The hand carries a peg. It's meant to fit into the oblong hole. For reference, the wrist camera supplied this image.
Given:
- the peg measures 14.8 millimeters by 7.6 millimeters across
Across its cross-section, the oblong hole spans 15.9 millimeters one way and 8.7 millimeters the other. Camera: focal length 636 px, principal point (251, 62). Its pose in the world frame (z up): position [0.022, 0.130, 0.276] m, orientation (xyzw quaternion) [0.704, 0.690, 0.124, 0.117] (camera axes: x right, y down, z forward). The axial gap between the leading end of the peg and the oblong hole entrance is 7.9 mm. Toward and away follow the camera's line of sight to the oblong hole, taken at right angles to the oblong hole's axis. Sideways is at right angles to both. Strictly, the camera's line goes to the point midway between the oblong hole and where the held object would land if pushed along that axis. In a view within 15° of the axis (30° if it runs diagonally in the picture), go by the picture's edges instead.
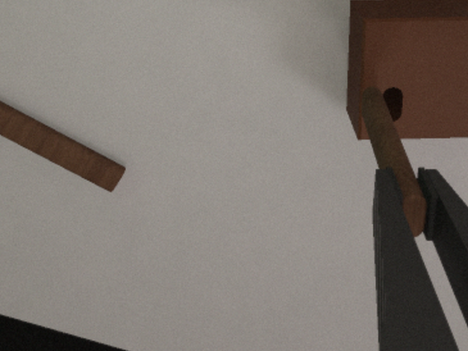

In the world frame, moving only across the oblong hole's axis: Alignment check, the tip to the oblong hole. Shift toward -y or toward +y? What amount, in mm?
10 mm +y
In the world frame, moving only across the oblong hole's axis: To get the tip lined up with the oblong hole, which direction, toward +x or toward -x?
+x
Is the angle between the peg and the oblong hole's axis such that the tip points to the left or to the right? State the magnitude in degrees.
3 deg right
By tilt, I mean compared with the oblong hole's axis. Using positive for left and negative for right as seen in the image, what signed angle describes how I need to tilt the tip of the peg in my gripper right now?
3°
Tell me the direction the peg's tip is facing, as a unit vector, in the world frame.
[-0.02, 0.04, -1.00]
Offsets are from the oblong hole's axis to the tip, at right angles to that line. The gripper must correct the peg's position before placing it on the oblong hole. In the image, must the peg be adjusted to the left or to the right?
To the right
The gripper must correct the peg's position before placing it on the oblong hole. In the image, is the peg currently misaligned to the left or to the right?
To the left
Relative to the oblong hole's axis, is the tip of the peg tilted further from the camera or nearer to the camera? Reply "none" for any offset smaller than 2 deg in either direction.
none
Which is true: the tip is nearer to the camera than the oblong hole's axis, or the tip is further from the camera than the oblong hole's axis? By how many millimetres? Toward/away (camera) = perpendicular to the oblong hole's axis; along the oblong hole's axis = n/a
9 mm nearer
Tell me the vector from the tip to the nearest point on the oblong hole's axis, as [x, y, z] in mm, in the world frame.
[4.7, 10.5, 0.0]
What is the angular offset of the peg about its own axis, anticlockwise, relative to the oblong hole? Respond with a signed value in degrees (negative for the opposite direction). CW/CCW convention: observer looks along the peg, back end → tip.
-1
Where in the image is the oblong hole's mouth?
(392, 104)
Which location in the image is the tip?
(371, 102)
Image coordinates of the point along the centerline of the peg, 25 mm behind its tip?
(381, 131)
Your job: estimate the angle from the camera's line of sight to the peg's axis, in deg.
26
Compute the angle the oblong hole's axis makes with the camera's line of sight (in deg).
27
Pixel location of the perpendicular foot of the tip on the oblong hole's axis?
(396, 112)
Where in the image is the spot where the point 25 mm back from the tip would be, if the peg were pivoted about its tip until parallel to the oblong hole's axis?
(384, 129)
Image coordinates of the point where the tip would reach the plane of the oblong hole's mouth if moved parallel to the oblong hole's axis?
(367, 95)
